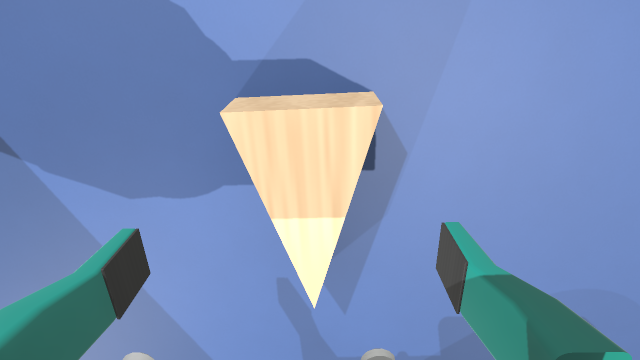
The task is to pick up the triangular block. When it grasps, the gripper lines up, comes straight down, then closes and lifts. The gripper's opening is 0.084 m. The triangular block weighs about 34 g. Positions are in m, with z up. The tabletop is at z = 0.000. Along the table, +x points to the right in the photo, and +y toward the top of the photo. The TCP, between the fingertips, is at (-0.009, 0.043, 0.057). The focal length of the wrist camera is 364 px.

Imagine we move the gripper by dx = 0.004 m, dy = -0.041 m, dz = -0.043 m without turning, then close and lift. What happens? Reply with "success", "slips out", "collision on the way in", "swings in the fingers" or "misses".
success

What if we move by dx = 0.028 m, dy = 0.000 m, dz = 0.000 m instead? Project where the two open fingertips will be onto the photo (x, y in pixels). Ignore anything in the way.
(242, 251) and (536, 245)

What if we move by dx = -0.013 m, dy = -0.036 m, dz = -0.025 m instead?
(157, 289) and (372, 285)

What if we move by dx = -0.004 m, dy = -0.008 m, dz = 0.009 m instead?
(119, 294) and (428, 289)

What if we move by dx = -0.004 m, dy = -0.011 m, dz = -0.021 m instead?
(166, 243) and (406, 238)
